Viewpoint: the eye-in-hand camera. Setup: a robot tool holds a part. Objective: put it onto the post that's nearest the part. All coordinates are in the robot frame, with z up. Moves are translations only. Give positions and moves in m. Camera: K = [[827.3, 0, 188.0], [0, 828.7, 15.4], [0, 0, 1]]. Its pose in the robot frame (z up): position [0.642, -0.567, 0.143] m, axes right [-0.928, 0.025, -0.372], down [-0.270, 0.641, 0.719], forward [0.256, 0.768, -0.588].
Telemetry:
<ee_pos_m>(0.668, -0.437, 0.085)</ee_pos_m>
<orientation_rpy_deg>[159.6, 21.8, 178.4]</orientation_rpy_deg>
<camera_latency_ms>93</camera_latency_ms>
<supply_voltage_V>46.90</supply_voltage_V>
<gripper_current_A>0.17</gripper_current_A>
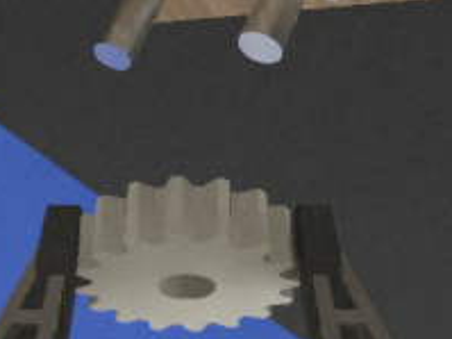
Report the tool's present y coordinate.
-0.437 m
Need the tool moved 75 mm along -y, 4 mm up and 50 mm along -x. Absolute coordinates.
(0.618, -0.512, 0.089)
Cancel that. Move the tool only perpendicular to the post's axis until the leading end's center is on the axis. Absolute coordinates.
(0.669, -0.437, 0.085)
